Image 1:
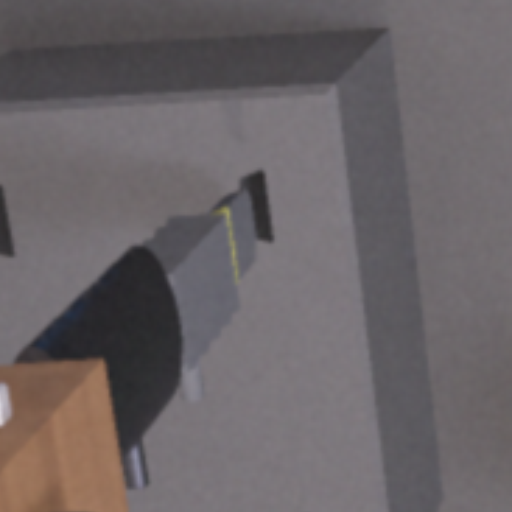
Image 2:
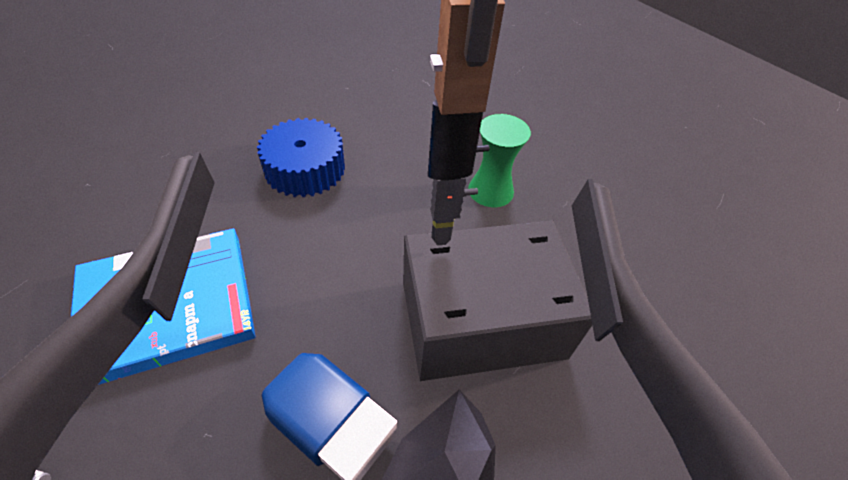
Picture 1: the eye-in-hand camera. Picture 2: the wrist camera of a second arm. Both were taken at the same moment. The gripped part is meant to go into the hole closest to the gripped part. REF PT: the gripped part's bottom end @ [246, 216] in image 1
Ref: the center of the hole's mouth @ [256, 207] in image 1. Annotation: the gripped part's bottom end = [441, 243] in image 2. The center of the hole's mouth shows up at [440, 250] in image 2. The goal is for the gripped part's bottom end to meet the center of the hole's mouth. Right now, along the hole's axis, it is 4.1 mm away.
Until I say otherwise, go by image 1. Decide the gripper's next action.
It's lined up and straight, so guide it straight in.
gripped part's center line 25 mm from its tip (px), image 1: [182, 289]
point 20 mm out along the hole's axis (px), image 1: [207, 261]
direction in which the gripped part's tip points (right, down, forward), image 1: [-0.01, -0.30, 0.95]
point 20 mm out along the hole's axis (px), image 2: [445, 215]
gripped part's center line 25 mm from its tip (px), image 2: [447, 197]
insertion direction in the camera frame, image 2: [-0.05, 0.62, 0.78]
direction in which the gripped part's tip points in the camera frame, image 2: [-0.05, 0.63, 0.78]
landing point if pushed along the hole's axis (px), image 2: [440, 250]
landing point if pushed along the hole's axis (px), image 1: [255, 206]
